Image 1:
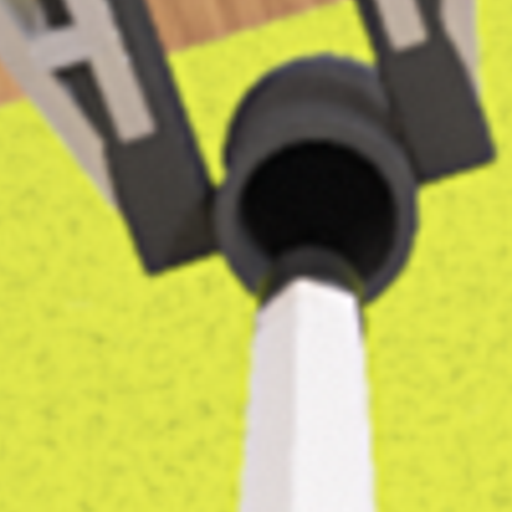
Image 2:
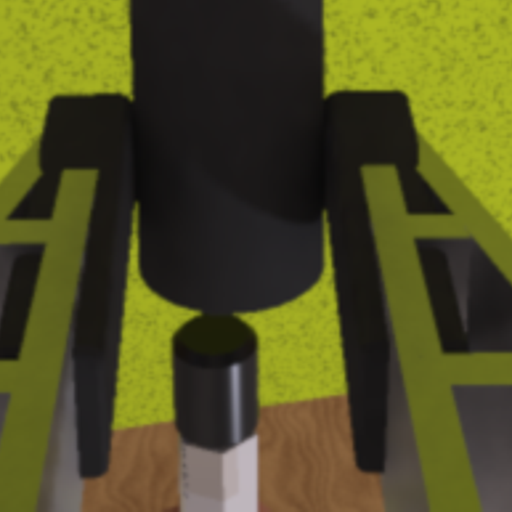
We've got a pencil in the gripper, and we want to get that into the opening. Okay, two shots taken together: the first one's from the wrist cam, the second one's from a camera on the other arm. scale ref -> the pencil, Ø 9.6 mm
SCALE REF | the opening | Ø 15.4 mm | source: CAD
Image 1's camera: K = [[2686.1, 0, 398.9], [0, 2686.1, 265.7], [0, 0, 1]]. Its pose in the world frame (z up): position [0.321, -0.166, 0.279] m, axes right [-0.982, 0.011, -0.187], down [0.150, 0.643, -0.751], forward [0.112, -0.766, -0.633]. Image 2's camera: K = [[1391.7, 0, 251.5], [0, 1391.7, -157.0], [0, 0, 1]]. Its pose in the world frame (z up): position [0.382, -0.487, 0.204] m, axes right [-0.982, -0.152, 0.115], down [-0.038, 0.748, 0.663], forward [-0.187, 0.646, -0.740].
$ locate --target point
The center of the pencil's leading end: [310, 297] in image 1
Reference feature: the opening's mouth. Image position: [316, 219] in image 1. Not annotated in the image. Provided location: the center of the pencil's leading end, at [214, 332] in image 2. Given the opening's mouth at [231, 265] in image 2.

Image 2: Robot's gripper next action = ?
Tilt the pencil's back end 4° to the near side, pivoting on its leading end. Shift the pencil 4.9 mm to the near side. Then push it straight in.
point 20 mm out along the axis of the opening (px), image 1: [312, 258]
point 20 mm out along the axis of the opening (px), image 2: [235, 435]
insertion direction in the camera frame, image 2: [-0.02, -0.98, -0.22]
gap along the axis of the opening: 10.8 mm
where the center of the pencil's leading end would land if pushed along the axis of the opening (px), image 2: [212, 242]
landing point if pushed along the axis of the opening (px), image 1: [312, 275]
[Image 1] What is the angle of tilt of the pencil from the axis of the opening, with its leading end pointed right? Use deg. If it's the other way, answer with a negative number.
-1
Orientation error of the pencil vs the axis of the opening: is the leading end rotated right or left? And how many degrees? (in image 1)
1° left
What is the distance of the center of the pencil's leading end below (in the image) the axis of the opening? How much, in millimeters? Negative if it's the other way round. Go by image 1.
5.3
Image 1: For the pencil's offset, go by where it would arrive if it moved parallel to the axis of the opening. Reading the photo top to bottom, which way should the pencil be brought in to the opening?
Toward the top
